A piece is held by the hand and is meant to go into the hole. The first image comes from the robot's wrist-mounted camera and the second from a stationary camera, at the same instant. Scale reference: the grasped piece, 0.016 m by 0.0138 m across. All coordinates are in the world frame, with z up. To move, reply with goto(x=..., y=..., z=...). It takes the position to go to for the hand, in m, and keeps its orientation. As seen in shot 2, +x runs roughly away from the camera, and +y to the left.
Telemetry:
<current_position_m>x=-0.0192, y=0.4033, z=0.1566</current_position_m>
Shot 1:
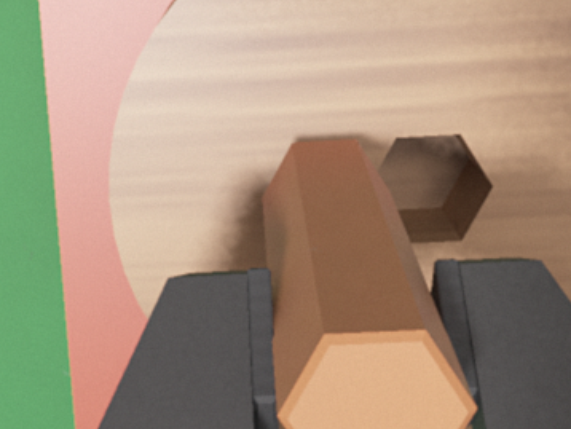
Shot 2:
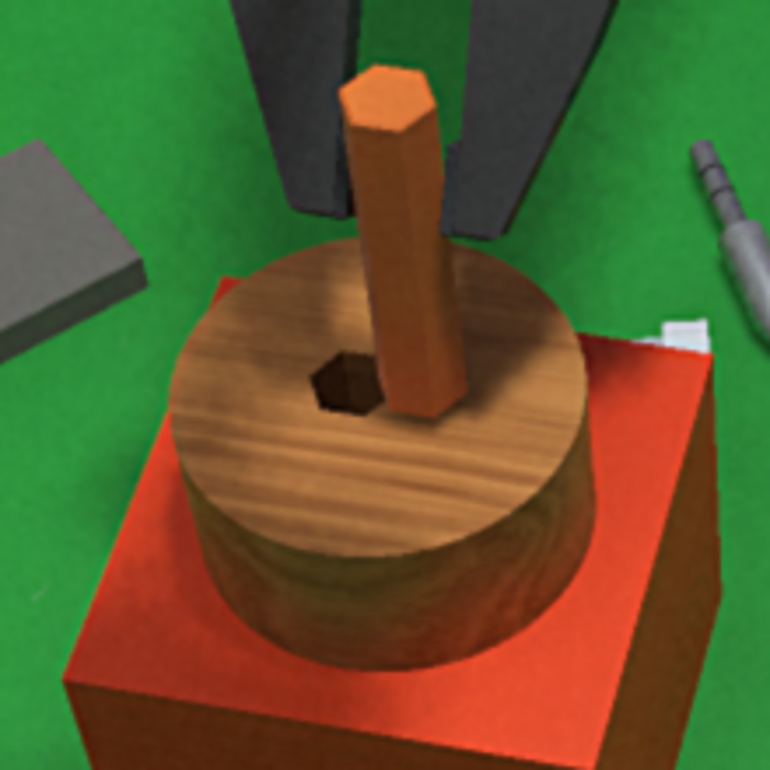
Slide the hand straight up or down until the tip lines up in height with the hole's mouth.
goto(x=-0.0192, y=0.4033, z=0.1534)
